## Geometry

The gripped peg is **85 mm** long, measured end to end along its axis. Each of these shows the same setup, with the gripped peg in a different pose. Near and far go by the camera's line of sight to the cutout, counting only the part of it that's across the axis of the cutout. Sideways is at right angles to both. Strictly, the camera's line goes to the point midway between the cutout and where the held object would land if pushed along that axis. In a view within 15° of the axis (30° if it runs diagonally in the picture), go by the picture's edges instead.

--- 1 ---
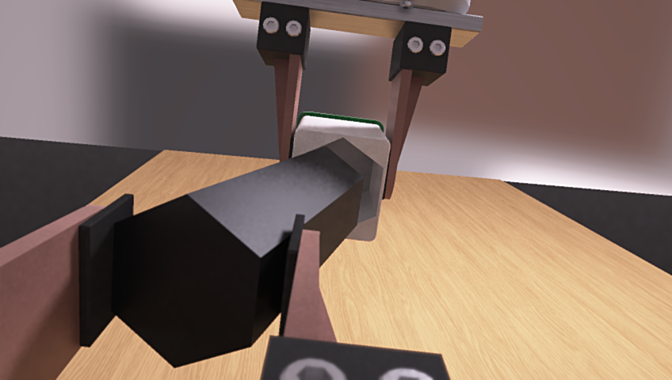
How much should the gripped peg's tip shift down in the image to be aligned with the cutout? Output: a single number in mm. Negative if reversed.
0.8
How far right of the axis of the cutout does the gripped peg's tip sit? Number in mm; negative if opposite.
-5.6
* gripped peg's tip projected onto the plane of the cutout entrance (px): (320,184)
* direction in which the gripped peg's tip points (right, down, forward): [0.25, -0.18, 0.95]

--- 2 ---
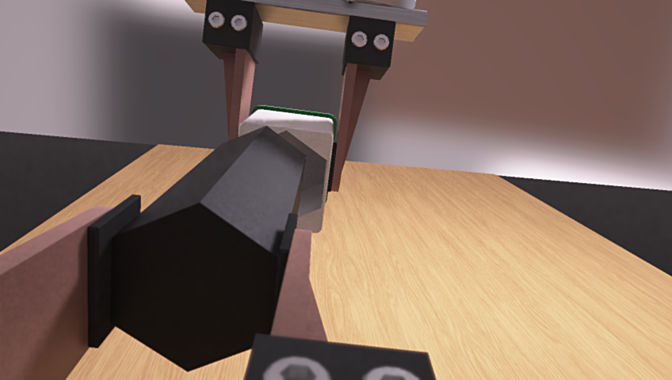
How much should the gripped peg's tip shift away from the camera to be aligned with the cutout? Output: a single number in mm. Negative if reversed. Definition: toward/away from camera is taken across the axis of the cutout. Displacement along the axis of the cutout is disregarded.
2.6
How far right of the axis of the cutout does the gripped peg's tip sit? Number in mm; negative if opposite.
-7.1
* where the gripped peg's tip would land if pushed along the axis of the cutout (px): (266,164)
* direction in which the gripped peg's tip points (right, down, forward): [-0.01, -0.27, 0.96]

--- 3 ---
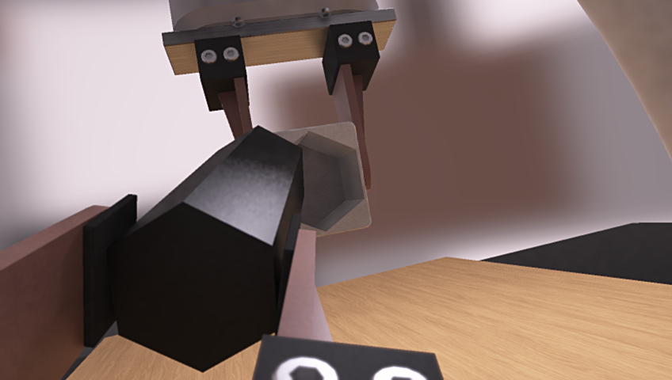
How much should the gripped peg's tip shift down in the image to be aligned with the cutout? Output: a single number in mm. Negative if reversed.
2.3
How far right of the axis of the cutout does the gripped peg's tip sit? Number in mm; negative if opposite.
-19.4
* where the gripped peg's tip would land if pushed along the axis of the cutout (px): (261,174)
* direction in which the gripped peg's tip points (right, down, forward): [-0.01, -0.27, 0.96]

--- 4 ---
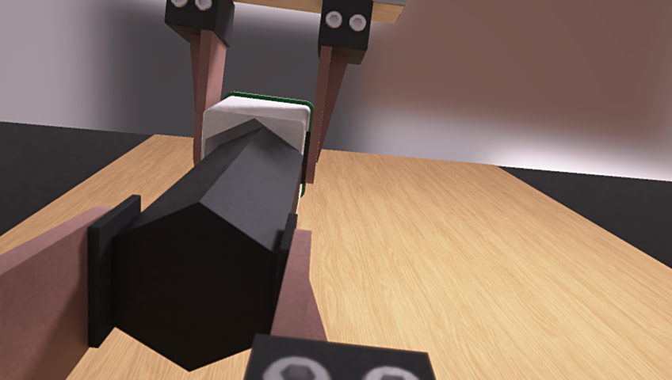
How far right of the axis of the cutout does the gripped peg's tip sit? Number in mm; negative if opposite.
3.1
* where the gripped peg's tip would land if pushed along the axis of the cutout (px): (260,172)
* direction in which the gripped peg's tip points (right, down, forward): [-0.02, -0.27, 0.96]

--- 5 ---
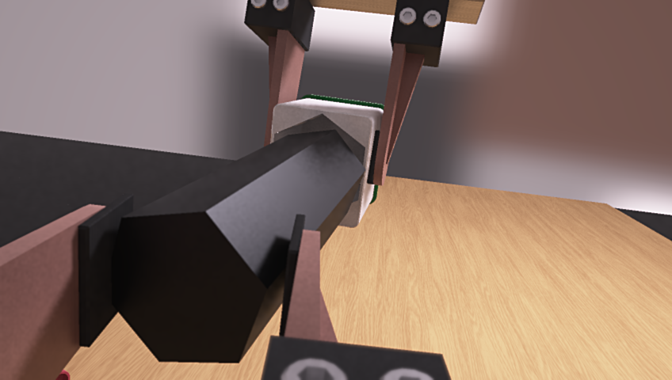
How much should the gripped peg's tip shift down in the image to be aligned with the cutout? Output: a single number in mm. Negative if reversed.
-1.7
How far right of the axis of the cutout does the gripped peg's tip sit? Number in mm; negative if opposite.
1.4
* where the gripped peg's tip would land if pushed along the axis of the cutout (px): (320,172)
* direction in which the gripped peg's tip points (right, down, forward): [0.24, -0.27, 0.93]

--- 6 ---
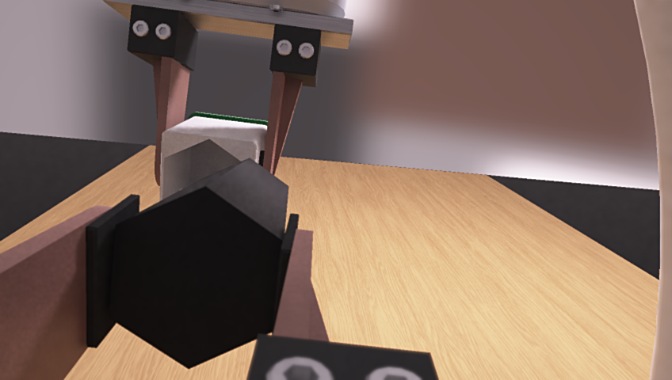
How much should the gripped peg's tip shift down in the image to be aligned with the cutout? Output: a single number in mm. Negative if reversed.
-2.4
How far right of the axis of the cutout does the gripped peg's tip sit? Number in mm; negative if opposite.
16.2
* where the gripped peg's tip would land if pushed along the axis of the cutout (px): (251,193)
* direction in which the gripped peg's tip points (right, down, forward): [-0.08, -0.12, 0.99]

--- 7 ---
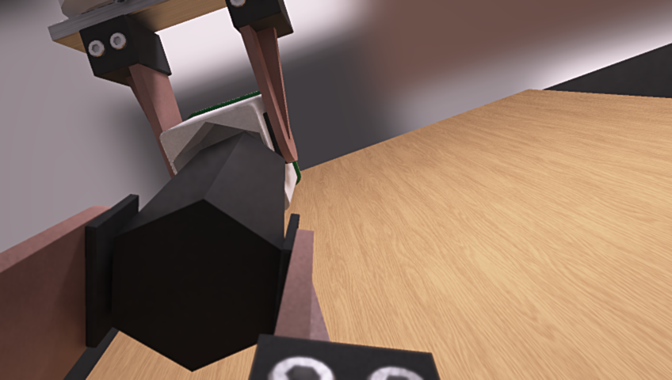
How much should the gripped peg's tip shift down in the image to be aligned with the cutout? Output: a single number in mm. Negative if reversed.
-1.6
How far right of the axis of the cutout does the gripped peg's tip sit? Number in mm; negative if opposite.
5.5
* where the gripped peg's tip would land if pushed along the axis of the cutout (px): (242,176)
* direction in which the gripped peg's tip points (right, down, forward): [-0.10, -0.25, 0.96]

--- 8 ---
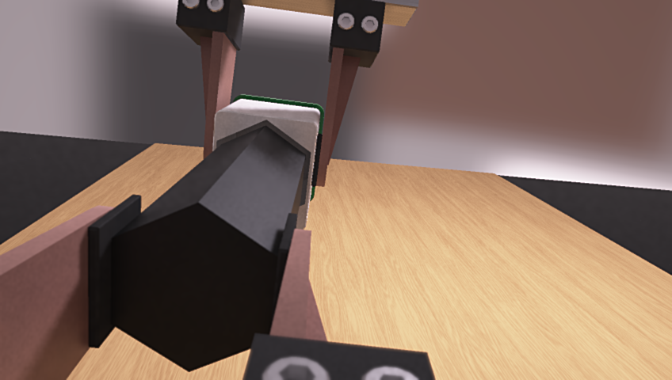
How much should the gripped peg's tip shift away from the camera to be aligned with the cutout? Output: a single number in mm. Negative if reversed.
0.0
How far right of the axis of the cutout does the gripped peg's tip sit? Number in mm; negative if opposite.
0.0
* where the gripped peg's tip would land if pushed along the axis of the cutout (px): (261,173)
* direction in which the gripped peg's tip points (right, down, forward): [-0.01, -0.27, 0.96]
